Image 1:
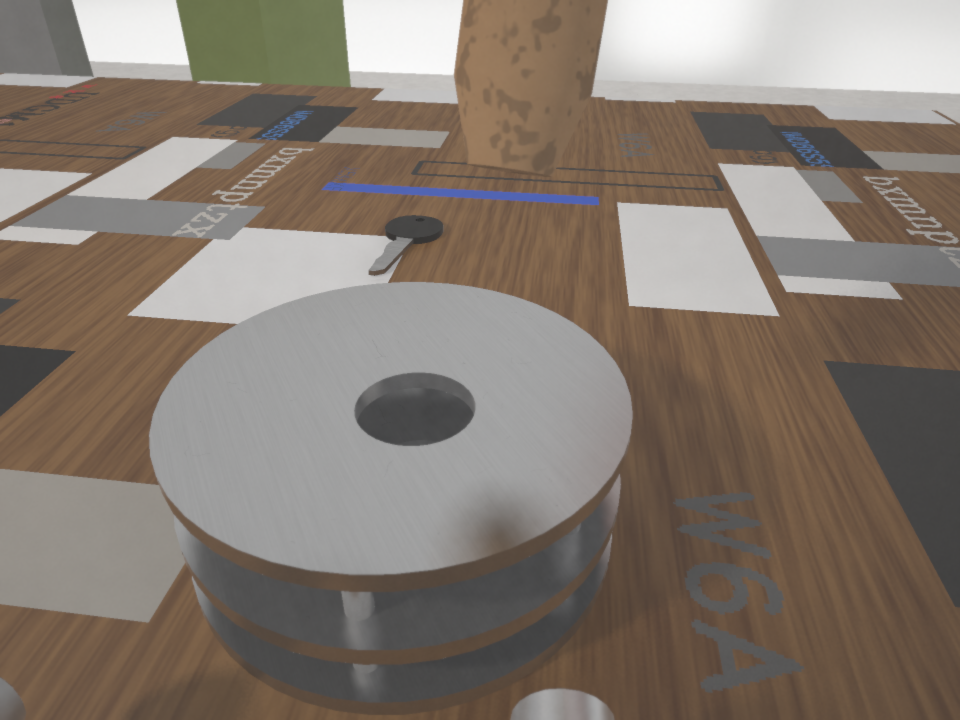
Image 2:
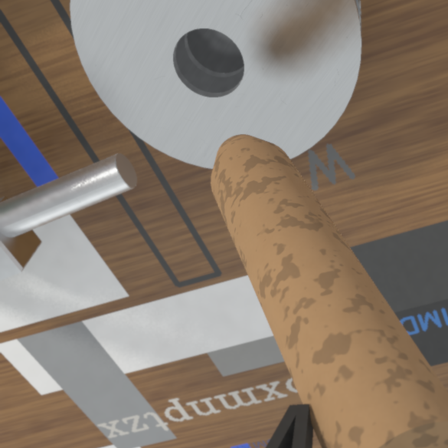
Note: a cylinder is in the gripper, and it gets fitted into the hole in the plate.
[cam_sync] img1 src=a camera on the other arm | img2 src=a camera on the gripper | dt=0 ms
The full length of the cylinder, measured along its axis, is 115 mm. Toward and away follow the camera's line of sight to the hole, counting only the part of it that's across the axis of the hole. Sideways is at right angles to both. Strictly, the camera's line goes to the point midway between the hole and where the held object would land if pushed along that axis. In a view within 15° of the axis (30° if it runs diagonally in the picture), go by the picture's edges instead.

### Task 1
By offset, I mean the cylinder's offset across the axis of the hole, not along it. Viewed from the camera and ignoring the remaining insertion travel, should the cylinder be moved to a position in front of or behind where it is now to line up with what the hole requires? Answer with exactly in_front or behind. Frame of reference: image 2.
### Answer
in_front
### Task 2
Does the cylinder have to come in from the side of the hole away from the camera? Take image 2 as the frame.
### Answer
Yes
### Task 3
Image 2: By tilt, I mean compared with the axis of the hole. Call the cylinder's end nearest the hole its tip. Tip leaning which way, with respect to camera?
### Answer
Away from the camera.
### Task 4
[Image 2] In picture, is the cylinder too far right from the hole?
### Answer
Yes
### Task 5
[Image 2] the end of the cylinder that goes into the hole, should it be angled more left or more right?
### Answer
right
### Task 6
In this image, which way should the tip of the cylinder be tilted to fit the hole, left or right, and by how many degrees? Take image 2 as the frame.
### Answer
Right, 18.4 degrees
